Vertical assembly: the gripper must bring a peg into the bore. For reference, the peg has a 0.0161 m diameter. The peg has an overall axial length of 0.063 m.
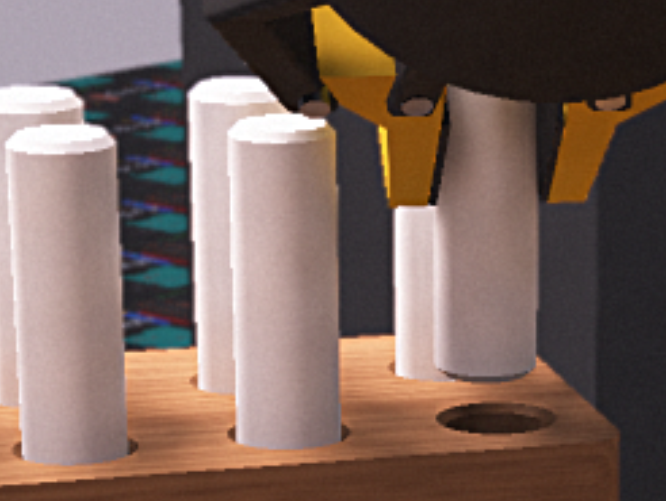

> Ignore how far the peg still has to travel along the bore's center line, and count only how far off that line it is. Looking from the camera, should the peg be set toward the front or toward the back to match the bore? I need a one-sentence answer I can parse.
It should be set toward the front.
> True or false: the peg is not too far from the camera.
False
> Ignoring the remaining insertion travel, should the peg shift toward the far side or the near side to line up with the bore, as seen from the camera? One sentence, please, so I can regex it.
It should shift toward the near side.
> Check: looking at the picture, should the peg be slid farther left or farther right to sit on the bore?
Farther right
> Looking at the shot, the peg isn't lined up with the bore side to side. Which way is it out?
Left
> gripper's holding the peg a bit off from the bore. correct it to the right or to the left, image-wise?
to the right
